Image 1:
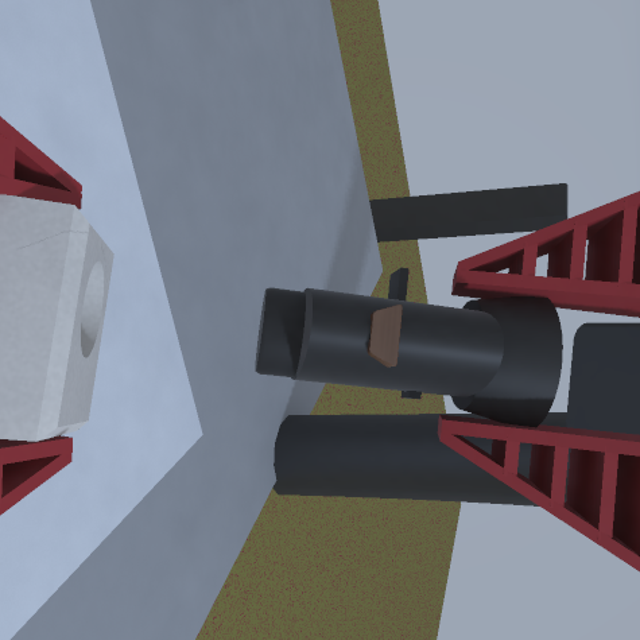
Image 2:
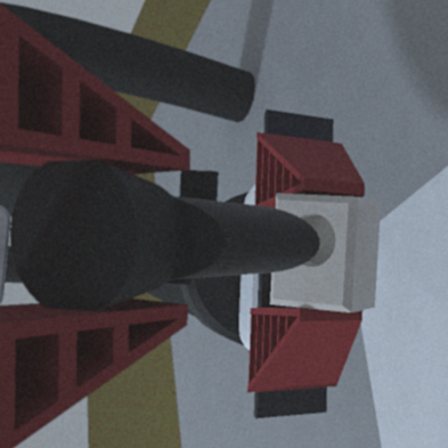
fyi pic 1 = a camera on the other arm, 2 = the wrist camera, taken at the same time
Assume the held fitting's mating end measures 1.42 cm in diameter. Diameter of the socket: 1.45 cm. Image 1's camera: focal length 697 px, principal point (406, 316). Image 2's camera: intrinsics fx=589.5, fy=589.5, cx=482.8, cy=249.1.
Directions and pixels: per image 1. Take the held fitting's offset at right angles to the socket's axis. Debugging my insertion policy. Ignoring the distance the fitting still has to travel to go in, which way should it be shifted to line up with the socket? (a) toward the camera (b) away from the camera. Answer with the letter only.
a

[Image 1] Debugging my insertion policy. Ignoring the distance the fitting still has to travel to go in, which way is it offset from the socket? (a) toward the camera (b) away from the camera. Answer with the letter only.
b

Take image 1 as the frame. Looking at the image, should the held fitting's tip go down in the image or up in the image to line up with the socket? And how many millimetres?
up, 0.2 mm
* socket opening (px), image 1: (92, 309)
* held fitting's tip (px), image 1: (260, 330)
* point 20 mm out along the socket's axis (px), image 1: (230, 325)
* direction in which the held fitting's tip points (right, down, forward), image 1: [-0.96, -0.12, -0.24]
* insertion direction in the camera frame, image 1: [-0.96, -0.12, -0.24]
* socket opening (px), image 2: (311, 240)
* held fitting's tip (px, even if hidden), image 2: (267, 239)
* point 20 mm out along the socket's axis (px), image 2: (265, 239)
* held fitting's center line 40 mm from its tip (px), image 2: (115, 236)
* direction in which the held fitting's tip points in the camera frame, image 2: [0.26, 0.00, 0.96]
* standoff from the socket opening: 24.8 mm
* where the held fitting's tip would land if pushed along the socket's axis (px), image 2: (324, 240)
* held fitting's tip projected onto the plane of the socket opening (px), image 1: (97, 310)
